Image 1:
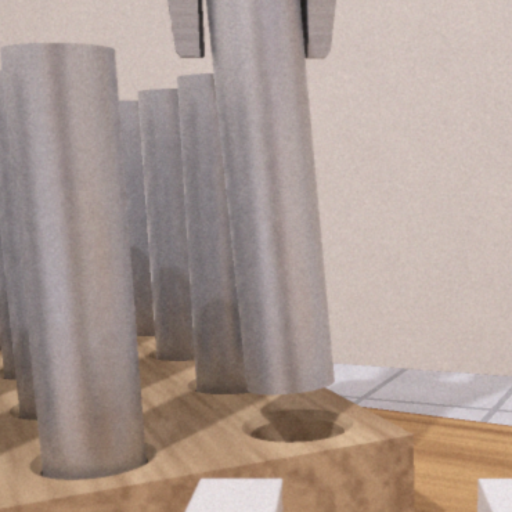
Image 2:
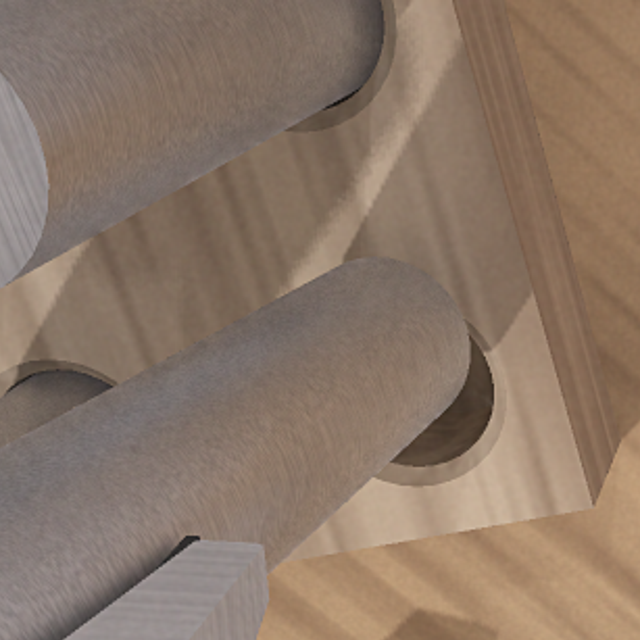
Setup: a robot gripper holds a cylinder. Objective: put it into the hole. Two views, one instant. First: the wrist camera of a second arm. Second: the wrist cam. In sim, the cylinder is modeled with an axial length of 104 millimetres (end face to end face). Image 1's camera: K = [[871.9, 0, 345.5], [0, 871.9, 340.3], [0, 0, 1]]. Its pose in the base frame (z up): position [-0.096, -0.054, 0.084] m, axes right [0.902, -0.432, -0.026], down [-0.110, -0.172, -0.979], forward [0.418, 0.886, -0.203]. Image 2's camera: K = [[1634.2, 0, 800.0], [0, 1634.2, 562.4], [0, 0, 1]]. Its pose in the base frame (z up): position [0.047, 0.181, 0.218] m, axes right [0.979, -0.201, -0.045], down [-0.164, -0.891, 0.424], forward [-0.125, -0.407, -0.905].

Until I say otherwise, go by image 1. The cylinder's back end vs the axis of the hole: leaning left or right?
left
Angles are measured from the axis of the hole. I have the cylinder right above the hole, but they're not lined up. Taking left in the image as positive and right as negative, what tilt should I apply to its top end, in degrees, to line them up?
-3°
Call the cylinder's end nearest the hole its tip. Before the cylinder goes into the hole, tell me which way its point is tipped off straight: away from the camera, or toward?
Toward
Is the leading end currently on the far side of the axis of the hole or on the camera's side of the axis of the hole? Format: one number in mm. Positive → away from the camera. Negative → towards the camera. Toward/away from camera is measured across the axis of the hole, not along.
+8.5
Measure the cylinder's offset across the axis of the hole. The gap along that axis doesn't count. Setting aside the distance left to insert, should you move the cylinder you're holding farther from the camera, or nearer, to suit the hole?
Nearer
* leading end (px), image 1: (291, 384)
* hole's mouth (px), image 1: (297, 424)
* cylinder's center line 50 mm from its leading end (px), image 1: (270, 172)
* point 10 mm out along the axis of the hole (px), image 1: (295, 382)
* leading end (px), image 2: (384, 344)
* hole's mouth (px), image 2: (405, 392)
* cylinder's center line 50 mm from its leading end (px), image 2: (205, 473)
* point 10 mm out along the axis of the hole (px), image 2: (383, 419)
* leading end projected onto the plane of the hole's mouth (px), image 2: (401, 326)
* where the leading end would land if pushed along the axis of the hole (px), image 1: (292, 414)
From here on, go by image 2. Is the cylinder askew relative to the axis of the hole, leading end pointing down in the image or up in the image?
down
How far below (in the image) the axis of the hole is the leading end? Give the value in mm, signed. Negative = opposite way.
-8.6
